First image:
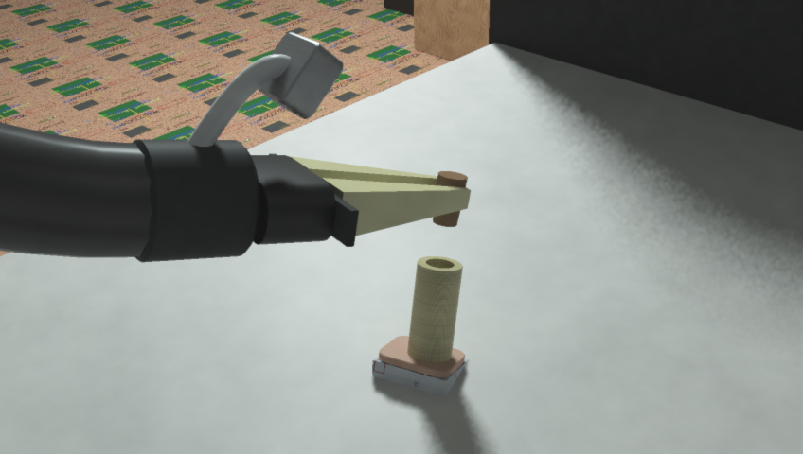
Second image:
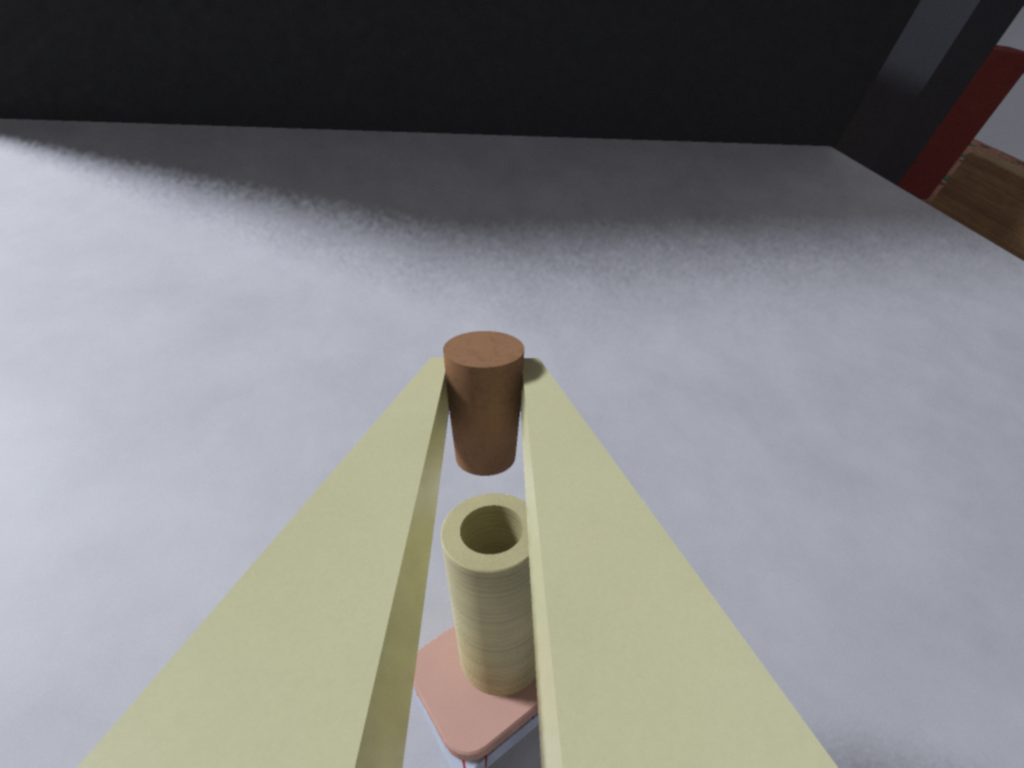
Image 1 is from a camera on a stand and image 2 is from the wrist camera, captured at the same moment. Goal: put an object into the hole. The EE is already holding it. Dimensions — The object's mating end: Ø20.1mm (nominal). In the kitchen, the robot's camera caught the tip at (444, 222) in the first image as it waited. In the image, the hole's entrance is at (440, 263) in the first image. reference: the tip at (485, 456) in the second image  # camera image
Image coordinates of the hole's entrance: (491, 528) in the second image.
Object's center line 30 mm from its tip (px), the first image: (451, 183)
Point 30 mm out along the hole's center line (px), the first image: (444, 224)
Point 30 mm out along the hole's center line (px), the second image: (485, 458)
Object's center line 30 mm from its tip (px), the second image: (484, 367)
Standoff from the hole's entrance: 31.0 mm
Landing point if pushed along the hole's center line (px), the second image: (491, 528)
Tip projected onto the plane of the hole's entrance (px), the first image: (440, 263)

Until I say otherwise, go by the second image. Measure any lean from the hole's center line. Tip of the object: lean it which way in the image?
Right

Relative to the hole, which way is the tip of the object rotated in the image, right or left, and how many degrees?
Left, 3 degrees

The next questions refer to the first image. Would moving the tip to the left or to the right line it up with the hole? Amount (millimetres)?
0.0 mm

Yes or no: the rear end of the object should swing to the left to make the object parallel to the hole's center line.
Yes

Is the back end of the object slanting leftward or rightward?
It slants rightward.
